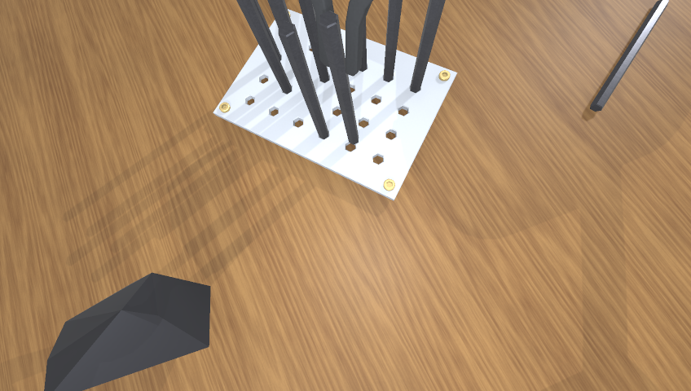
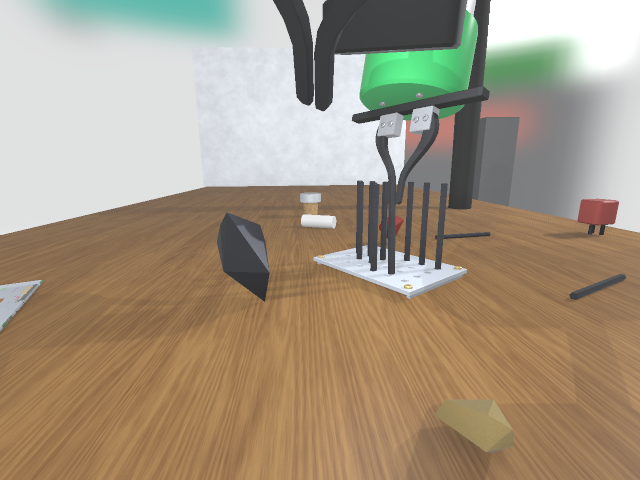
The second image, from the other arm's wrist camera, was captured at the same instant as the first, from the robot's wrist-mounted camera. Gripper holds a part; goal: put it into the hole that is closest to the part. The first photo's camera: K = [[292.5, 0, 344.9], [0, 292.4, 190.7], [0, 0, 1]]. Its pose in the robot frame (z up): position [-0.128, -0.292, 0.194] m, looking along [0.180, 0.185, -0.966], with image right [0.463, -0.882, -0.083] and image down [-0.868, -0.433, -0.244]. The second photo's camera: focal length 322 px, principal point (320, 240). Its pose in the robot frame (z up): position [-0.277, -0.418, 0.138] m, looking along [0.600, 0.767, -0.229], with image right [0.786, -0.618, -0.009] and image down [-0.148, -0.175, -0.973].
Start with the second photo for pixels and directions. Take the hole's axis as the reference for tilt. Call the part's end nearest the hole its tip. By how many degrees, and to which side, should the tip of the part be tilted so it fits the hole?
2° to the left
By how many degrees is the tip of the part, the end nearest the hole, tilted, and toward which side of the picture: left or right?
2° to the right
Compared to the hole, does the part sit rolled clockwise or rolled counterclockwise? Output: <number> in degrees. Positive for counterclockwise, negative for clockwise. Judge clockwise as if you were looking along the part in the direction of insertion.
-8
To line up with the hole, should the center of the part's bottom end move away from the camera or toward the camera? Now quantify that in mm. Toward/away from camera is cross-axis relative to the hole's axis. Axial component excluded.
Toward, 2.8 mm
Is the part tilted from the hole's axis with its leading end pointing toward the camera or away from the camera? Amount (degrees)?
0 degrees
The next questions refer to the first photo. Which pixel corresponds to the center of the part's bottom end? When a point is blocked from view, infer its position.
(353, 140)
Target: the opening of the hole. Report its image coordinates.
(350, 146)
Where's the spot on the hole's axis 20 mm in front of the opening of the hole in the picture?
(347, 129)
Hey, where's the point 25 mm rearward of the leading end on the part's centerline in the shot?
(349, 117)
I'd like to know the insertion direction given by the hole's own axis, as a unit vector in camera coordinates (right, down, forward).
[0.08, 0.24, 0.97]
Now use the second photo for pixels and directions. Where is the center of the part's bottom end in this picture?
(391, 273)
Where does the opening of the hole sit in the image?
(388, 275)
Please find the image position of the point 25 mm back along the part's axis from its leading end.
(391, 244)
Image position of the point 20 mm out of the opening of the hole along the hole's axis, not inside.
(389, 251)
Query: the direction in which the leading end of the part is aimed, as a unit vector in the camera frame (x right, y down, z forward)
[0.04, 0.98, 0.22]
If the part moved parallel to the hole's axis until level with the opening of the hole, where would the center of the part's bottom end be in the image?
(391, 274)
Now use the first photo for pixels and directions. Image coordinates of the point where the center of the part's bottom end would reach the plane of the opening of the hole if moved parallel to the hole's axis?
(353, 140)
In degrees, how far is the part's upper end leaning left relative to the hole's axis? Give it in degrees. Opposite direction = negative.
2
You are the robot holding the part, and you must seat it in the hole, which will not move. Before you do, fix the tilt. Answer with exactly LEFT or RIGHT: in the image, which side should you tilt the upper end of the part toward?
RIGHT
